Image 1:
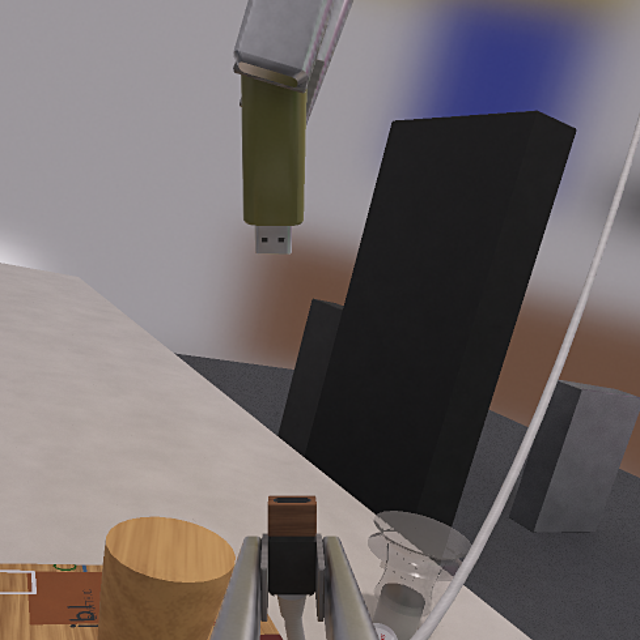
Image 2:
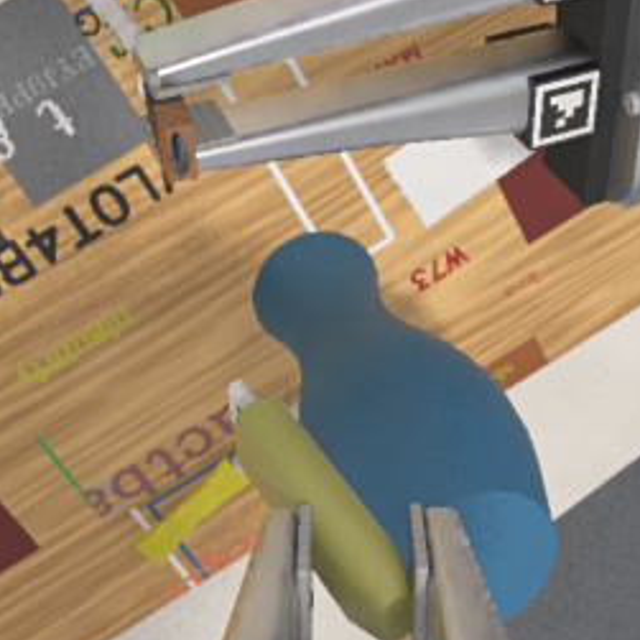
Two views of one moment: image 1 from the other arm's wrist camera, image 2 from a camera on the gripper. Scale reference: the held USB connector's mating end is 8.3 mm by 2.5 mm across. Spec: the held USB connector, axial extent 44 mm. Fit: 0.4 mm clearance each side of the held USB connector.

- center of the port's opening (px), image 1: (292, 500)
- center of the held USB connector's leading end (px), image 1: (273, 253)
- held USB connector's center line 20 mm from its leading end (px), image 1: (273, 161)
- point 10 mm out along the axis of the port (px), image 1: (292, 460)
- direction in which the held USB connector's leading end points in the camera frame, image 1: [-0.01, 0.90, 0.43]
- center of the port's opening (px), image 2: (180, 153)
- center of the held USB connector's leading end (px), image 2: (236, 400)
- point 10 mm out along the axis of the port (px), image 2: (190, 185)
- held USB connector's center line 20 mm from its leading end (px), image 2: (303, 491)
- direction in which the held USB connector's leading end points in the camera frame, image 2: [-0.54, -0.51, 0.67]
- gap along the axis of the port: 58 mm
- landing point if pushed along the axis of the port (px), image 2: (168, 176)
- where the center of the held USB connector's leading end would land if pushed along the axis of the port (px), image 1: (273, 496)

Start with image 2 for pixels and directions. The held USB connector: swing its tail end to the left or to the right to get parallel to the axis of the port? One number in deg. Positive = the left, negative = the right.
+14

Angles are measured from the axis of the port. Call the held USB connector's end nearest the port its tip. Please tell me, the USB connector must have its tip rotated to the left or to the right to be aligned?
To the right.

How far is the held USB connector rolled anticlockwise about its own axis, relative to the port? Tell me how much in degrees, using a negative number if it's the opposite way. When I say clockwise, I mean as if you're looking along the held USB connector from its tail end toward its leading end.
-1

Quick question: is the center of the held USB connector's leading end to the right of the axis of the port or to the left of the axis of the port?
left

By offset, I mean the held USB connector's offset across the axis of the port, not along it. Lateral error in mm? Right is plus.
-3 mm

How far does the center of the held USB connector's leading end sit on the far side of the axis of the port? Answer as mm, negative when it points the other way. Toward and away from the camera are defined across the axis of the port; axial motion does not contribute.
+4

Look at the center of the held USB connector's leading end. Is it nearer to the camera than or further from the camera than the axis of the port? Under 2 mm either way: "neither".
further

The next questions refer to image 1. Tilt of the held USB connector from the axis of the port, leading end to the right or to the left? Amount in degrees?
1° left

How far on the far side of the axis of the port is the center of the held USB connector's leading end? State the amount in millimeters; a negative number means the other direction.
+3
